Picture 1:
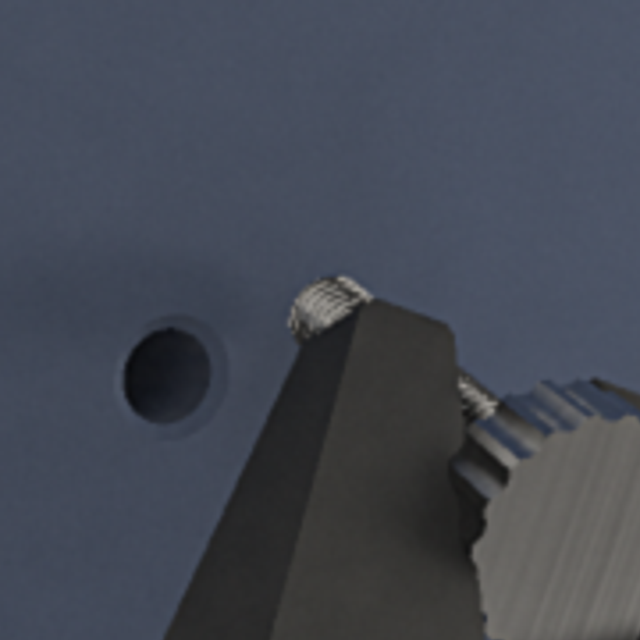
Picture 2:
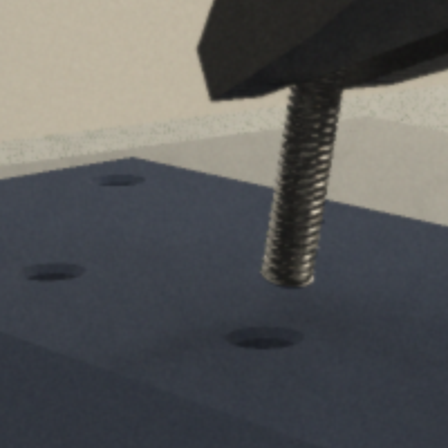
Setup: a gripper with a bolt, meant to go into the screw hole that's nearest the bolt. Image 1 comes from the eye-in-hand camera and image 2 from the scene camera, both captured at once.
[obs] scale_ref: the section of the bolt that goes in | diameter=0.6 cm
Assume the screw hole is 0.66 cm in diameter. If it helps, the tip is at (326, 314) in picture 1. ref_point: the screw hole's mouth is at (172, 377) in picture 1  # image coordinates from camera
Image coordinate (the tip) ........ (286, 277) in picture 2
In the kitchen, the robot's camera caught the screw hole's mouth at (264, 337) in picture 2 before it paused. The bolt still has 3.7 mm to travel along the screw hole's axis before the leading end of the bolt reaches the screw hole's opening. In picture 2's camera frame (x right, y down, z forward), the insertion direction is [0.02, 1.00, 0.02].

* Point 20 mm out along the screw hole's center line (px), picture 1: (299, 415)
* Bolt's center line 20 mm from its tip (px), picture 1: (450, 422)
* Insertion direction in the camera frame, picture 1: [-0.53, 0.10, 0.84]
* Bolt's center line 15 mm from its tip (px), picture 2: (306, 151)
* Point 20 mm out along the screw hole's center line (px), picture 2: (261, 148)
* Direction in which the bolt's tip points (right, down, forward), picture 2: [-0.14, 0.97, 0.21]
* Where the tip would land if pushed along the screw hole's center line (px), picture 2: (286, 310)
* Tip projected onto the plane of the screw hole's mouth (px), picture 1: (303, 310)
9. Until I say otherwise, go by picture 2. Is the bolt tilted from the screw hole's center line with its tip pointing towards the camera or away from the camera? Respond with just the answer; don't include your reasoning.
Away
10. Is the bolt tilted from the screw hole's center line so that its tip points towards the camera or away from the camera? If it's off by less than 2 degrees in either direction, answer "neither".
Away
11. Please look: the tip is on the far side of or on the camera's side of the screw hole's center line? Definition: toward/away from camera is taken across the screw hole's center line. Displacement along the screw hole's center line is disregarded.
Far side
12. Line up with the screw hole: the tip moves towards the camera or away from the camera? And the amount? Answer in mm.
11 mm towards
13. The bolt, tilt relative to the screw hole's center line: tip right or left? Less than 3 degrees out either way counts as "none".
Left
